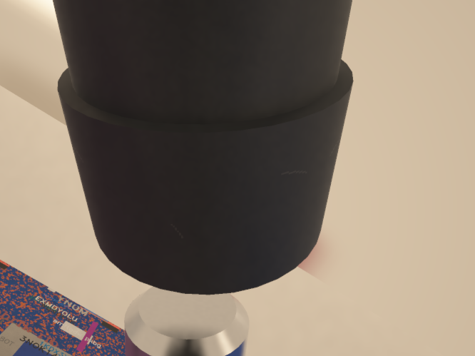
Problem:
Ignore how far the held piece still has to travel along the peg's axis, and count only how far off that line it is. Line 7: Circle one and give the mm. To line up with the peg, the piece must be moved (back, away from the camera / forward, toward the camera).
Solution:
Forward, toward the camera, 1 mm

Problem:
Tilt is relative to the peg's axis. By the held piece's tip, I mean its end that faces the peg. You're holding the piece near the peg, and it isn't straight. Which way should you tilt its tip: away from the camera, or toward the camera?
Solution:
toward

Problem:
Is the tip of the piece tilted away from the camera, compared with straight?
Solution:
Yes

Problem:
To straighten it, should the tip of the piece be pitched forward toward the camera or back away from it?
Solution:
The tip should be pitched forward toward the camera.

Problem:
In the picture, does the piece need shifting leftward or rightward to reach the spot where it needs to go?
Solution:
It needs shifting leftward.

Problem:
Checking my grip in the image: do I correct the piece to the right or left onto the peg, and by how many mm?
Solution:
Left, 2 mm

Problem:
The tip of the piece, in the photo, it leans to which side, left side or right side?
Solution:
right

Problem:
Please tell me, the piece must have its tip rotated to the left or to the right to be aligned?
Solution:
To the left.

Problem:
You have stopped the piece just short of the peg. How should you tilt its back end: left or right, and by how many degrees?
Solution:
Right, 4°
